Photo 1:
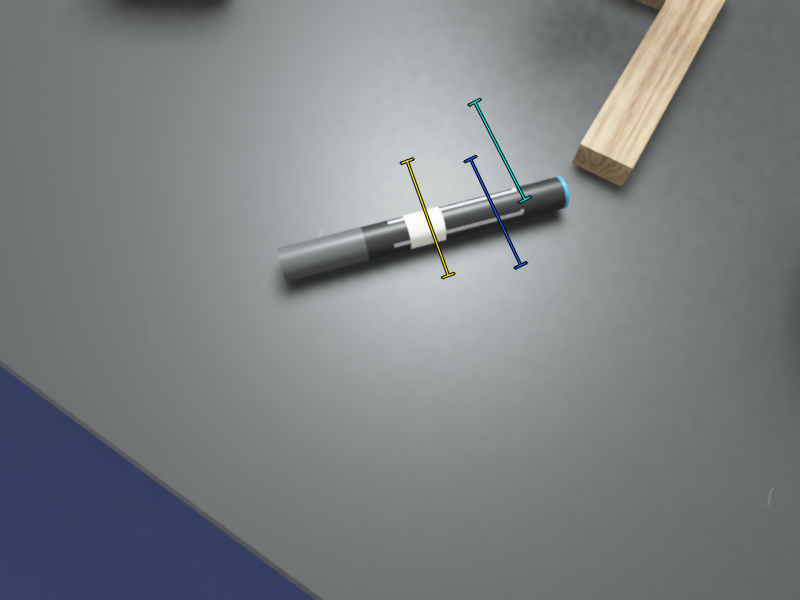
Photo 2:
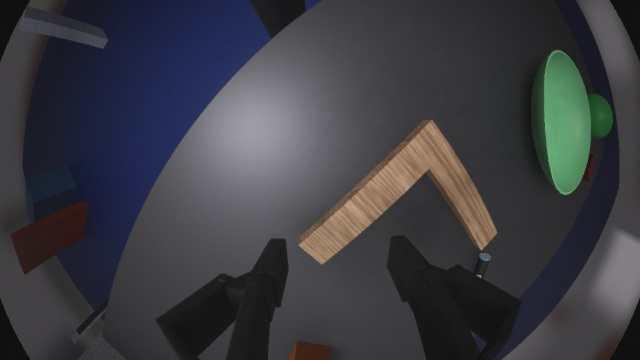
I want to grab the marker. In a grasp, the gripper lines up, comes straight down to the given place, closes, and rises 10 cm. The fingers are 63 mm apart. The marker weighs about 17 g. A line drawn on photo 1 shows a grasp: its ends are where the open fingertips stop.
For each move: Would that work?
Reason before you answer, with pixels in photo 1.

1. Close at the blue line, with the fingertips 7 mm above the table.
Open fingertips: (470, 159) and (520, 265)
Way in: clear.
The fingers overlap it by 10 mm from their tips.
Width at the pads: 16 mm
Once gripped, the pads press on it head-on.
Weight: about 17 g
Center of mass: (424, 228), 36 mm horizontally from the middle of where it's gripped
The pads can hold that.
Answer: Yes.
